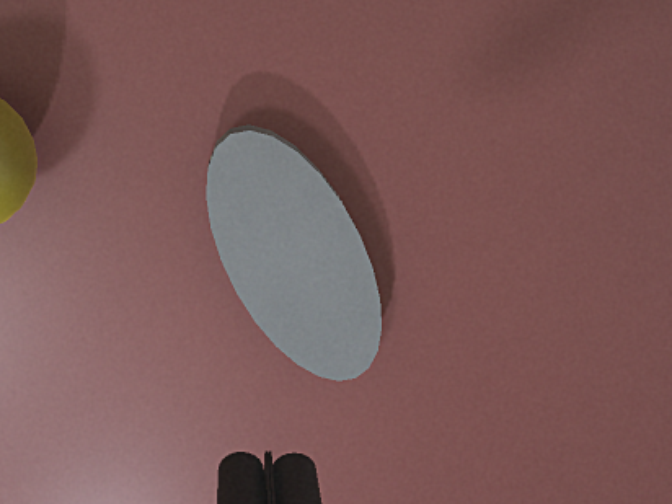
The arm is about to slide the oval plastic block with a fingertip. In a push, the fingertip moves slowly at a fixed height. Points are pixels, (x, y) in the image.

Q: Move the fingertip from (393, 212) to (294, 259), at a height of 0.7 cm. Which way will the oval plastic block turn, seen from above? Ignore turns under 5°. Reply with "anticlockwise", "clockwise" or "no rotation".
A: no rotation
